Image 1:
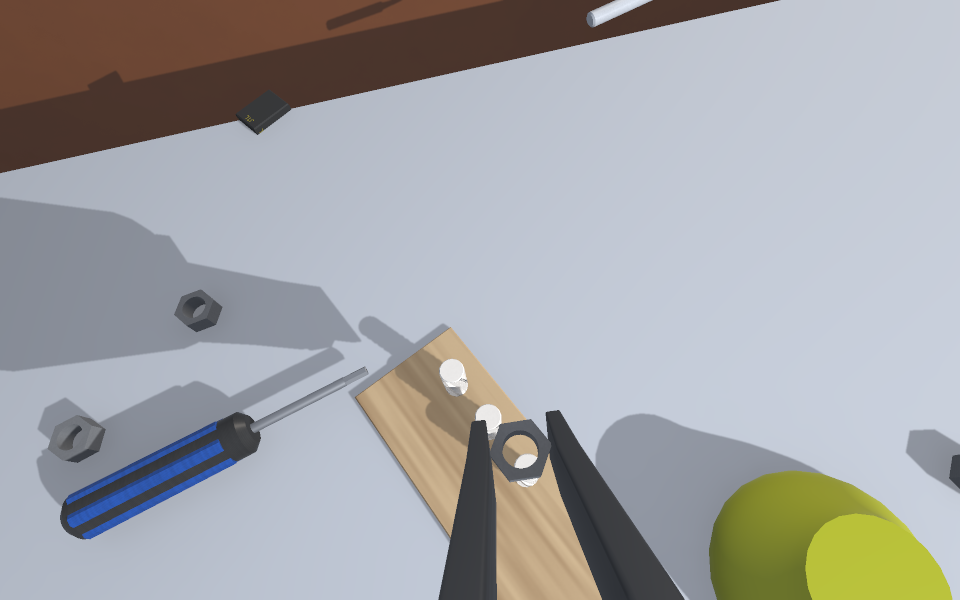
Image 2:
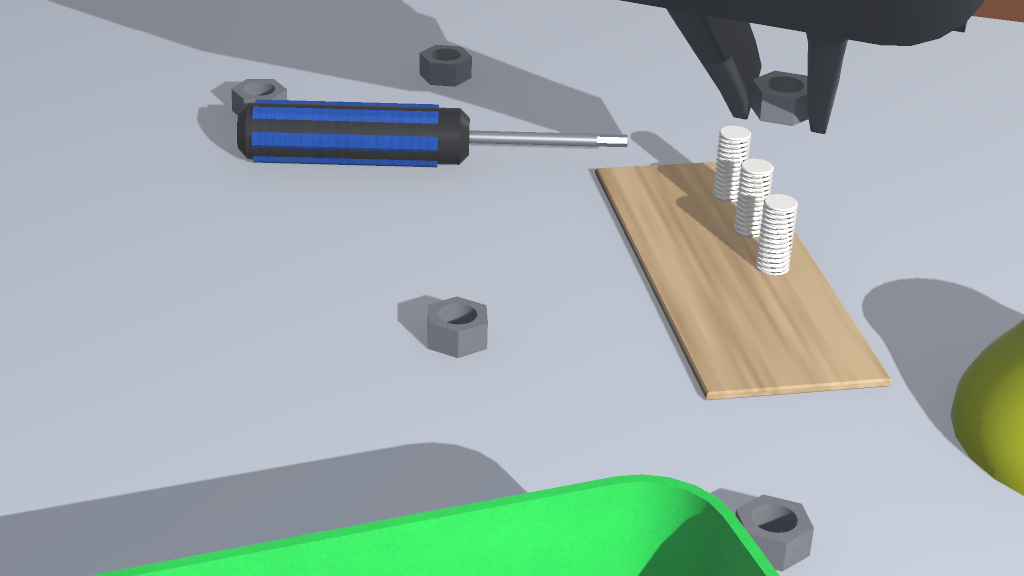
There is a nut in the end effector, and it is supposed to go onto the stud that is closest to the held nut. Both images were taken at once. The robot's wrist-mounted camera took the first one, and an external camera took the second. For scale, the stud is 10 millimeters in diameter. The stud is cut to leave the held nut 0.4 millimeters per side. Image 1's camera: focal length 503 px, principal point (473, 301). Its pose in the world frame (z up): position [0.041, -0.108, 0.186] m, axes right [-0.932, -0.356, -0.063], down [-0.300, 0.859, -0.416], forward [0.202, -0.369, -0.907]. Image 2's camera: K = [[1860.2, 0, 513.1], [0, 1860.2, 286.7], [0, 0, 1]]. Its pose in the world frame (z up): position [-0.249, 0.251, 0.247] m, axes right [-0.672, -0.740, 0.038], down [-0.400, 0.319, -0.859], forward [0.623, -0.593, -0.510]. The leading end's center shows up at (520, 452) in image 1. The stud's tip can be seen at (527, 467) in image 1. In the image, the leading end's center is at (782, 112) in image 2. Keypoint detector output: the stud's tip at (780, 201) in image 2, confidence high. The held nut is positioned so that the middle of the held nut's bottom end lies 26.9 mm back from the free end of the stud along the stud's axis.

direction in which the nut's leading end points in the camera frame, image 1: [0.08, 0.40, 0.91]
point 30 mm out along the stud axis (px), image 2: (793, 106)
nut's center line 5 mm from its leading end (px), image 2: (784, 95)
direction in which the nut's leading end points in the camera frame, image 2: [-0.02, 0.85, 0.52]
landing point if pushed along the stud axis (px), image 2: (771, 196)
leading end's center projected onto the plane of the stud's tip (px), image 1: (518, 463)

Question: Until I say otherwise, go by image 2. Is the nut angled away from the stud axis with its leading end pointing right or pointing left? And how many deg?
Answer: 1 deg right

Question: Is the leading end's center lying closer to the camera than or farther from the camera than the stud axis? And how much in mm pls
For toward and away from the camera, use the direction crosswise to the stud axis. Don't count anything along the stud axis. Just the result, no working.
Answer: 2.2 mm farther

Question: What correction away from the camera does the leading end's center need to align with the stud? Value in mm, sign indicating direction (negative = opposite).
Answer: -2.2

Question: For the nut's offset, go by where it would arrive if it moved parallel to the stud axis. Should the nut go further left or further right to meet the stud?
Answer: right

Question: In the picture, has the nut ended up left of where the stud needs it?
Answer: Yes

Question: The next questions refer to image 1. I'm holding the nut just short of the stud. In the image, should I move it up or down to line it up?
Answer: down

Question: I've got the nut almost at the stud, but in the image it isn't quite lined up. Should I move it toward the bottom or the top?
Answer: bottom
